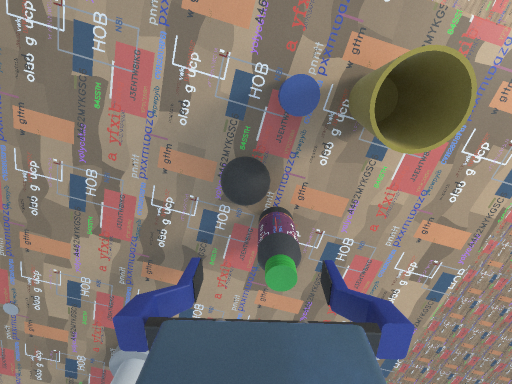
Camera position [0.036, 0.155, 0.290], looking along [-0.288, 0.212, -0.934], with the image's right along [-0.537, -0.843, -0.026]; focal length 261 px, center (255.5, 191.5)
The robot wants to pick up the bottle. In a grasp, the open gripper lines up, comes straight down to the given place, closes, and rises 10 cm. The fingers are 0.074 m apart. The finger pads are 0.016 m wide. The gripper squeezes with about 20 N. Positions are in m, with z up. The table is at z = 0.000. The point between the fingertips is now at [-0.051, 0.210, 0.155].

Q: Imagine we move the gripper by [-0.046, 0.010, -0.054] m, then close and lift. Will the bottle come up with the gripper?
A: Yes.
